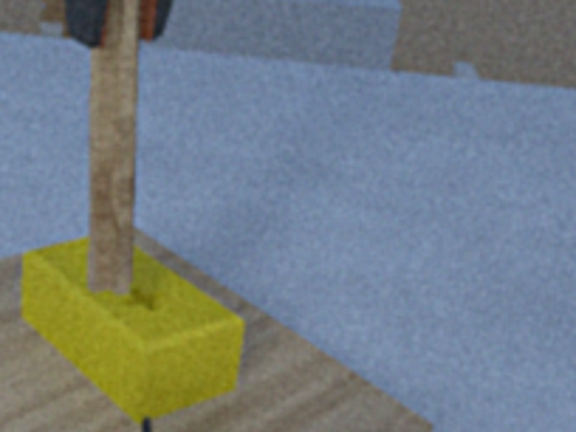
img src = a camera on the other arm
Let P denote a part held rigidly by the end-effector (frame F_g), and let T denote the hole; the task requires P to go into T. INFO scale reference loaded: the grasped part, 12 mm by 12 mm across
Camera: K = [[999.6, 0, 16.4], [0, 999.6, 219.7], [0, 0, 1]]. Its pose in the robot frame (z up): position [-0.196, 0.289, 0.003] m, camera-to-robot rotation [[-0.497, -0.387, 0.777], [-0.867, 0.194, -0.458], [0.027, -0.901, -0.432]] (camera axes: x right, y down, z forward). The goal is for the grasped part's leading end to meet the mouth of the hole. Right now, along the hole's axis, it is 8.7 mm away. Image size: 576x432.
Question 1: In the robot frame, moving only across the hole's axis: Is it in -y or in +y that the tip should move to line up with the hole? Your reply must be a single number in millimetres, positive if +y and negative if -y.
-13.1
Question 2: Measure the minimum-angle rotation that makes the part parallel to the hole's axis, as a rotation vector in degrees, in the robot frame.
[1, -4, 0]
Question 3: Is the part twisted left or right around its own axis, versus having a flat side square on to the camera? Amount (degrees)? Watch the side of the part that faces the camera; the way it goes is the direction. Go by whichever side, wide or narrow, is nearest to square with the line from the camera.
Hard to tell from this view: somewhere between 19° right and 49° right. I'd look again from closer, or from another side.
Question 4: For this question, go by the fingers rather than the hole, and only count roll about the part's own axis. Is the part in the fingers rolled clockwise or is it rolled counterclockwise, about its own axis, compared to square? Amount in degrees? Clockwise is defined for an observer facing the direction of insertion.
Unclear from this view: somewhere between 17° clockwise and 12° counterclockwise. I'd look again from closer, or from another side.
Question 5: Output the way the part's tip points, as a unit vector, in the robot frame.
[-0.07, -0.01, -1.00]
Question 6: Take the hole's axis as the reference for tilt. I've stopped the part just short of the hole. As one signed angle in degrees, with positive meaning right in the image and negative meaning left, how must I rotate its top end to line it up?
3°
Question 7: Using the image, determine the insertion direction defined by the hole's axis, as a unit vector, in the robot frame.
[0.00, 0.00, -1.00]
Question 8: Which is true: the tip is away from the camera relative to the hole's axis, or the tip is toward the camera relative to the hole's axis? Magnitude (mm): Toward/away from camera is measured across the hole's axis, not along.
toward, 9.4 mm
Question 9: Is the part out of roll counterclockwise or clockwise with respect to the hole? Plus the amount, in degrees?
Can't tell exactly from this view: probably between 17° clockwise and 13° counterclockwise. A closer look or another angle would help.
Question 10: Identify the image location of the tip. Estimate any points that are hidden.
(110, 285)
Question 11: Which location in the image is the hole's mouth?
(143, 299)
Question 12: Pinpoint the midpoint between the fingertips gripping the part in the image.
(114, 39)
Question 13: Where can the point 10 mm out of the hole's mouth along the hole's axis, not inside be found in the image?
(146, 267)
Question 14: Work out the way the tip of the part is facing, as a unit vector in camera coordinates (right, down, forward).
[0.02, 0.92, 0.39]
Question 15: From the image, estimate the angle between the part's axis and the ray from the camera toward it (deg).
64°
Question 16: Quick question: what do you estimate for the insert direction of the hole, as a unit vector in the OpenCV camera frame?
[-0.03, 0.90, 0.43]
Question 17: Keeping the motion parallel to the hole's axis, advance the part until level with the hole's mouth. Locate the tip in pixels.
(108, 313)
